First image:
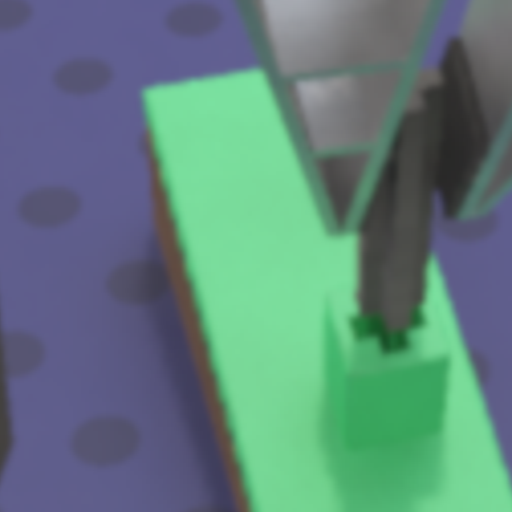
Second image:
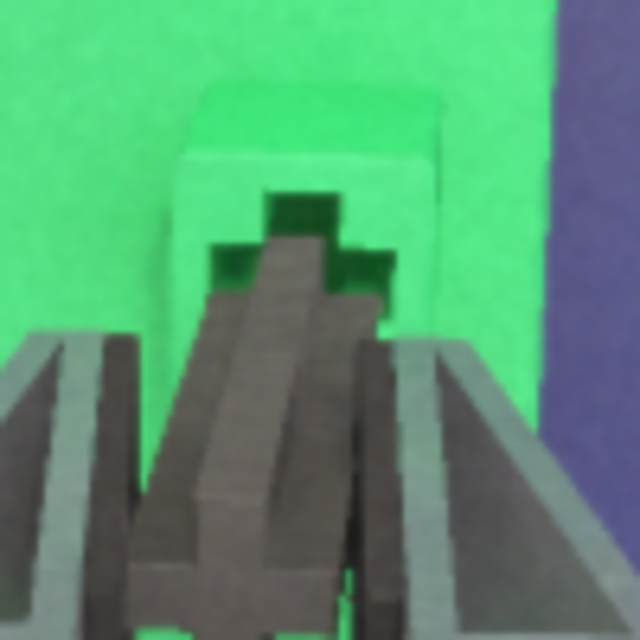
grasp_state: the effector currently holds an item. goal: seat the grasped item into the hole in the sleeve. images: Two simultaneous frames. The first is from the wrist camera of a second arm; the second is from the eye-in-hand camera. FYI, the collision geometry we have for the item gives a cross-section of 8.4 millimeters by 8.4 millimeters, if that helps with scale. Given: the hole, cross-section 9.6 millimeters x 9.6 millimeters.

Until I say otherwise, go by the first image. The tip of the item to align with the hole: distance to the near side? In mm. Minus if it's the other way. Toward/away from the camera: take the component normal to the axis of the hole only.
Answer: -1
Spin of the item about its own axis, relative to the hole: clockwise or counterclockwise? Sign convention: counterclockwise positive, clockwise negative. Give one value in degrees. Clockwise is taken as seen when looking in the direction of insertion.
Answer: 0
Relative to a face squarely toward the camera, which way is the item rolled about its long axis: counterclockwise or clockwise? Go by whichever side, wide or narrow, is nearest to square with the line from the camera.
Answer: Counterclockwise
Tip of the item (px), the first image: (390, 302)
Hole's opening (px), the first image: (387, 321)
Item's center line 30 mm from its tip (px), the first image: (399, 149)
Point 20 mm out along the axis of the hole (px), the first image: (393, 225)
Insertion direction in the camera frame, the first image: [-0.08, 0.56, 0.82]
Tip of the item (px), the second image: (294, 318)
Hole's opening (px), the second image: (300, 283)
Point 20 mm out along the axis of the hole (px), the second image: (273, 394)
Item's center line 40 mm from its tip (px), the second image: (231, 586)
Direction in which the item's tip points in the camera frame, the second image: [0.09, -0.28, 0.96]
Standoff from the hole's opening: 5 mm
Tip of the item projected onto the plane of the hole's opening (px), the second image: (300, 293)
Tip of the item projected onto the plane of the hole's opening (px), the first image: (389, 324)
